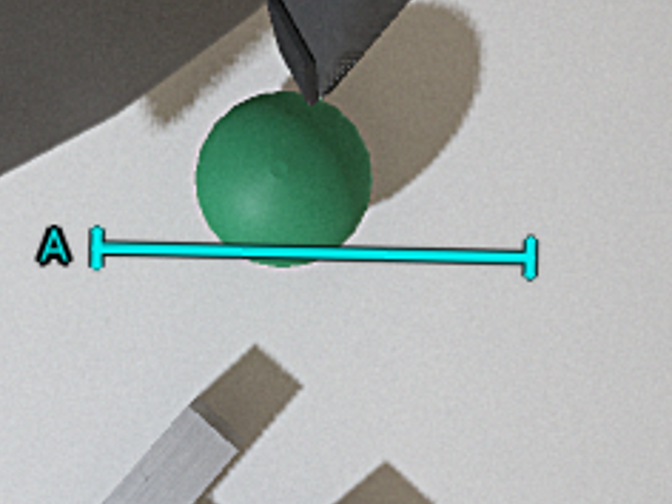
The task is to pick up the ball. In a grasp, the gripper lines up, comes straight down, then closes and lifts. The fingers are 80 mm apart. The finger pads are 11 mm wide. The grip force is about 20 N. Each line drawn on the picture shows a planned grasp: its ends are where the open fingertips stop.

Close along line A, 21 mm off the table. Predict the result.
A finger catches its edge, and pushes it aside.
